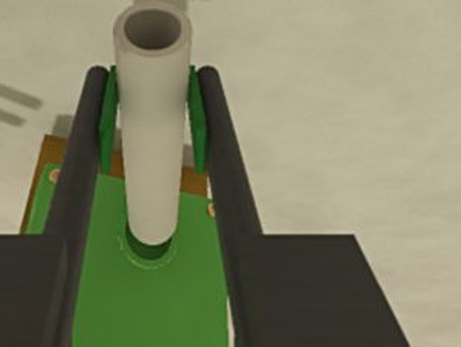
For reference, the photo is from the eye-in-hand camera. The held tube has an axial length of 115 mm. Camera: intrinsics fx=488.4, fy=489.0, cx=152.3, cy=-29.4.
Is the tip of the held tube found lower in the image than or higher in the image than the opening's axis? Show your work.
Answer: Tip at (152, 218), opening at (148, 233)
Gap along the axis ≈ 11.1 mm
Pushed straight in, it lands at (144, 228)
Its miss has a component of 4.4 px up in the image
Scale that way ≈ 2.57 px/mm
Offset = 4.4 / 2.57 = 1.7 mm
So: higher
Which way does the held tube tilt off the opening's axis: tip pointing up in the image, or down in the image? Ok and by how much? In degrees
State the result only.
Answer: down, 1°
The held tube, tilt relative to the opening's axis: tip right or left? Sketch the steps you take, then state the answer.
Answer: Tip at (152, 218)
50 mm back along its center line: (152, 157)
If it were straight, that would be at (199, 163)
The difference has a component of 44.5 px left
At about 2.84 px/mm, that's 44.5 / 2.84 = 15.7 mm
Its back end leans asin(15.7 / 50) = 18° that way, so its tip points right
So: right
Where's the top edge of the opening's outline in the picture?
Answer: (148, 207)
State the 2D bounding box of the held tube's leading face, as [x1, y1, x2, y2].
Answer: [128, 194, 176, 244]
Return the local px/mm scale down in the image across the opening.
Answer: 2.6
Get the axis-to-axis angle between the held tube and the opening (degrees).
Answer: 18°
